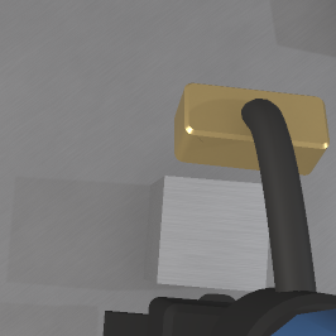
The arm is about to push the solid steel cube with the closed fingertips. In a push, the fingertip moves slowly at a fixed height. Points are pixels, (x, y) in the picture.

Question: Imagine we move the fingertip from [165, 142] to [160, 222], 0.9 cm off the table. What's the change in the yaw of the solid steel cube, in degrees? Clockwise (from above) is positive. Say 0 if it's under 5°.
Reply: -28
